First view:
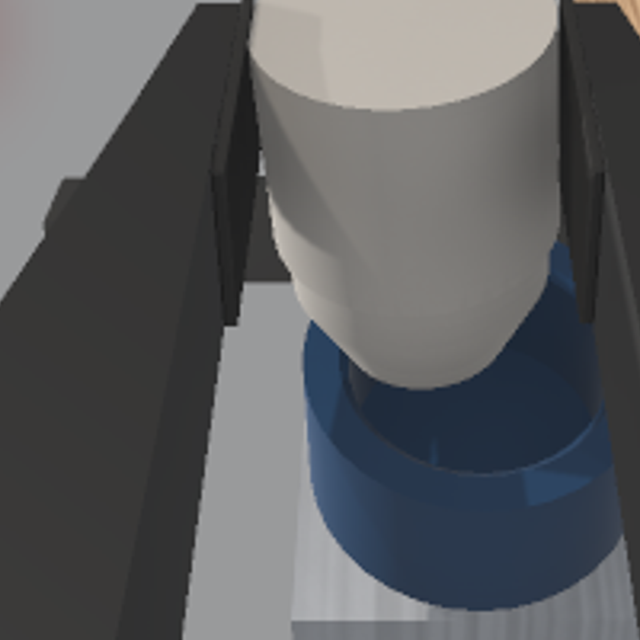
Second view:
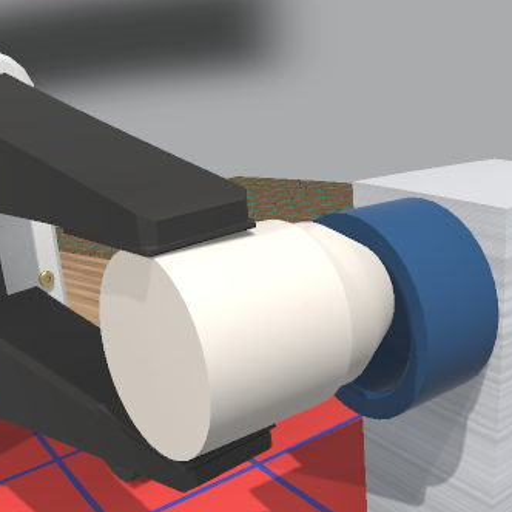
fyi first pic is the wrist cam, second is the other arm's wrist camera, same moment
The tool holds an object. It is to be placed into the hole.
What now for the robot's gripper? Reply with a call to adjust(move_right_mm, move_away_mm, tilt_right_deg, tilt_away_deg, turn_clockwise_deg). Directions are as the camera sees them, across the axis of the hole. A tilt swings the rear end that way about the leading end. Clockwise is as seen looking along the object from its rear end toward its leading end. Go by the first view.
adjust(6.0, -2.6, 4, -6, 0)
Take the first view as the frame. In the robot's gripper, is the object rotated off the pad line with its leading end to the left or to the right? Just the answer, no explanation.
right
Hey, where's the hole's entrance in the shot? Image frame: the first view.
[478, 353]
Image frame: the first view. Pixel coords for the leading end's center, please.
[425, 326]
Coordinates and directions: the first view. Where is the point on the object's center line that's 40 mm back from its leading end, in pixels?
[402, 28]
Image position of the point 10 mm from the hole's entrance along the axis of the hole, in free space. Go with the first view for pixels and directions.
[480, 293]
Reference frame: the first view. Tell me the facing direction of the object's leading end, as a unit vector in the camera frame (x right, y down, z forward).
[0.06, 0.87, 0.49]
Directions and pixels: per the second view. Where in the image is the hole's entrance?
[351, 318]
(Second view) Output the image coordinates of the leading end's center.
[354, 293]
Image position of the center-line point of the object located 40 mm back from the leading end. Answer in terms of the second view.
[155, 354]
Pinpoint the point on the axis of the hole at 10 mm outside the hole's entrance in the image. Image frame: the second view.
[307, 333]
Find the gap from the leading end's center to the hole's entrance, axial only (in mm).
1 mm
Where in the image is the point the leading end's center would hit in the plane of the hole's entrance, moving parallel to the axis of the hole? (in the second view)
[360, 291]
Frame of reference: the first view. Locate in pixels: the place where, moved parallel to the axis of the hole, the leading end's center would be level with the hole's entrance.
[425, 333]
